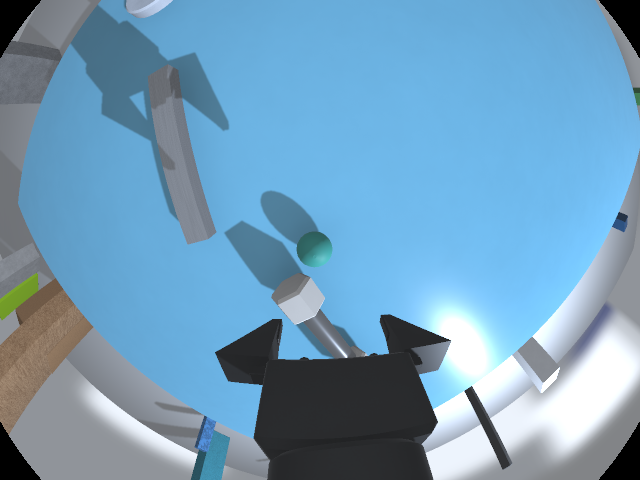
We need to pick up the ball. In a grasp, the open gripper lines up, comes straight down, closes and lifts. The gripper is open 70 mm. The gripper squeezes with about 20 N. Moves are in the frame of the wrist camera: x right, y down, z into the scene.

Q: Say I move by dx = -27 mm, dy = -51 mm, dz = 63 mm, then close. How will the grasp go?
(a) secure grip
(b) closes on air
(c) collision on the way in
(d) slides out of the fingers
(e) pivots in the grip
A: a
